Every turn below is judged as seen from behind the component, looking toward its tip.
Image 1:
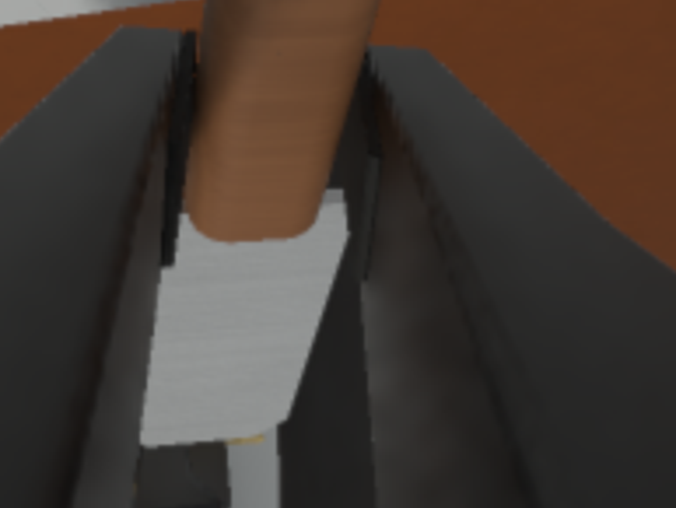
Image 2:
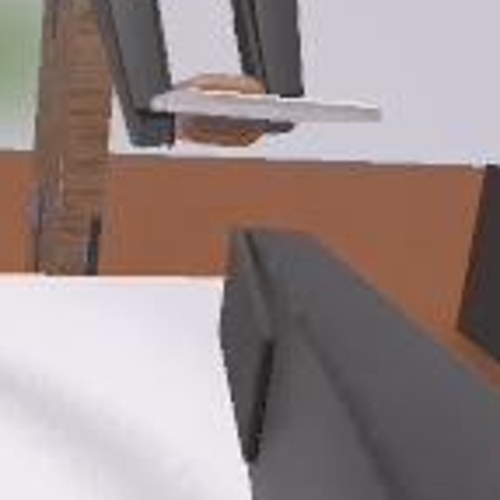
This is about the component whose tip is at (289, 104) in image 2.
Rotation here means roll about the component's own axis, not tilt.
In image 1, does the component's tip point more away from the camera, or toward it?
Away

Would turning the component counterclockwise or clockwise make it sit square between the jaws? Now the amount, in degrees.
Clockwise, 10.7 degrees

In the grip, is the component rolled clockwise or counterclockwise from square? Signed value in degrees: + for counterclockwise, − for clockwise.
10.7
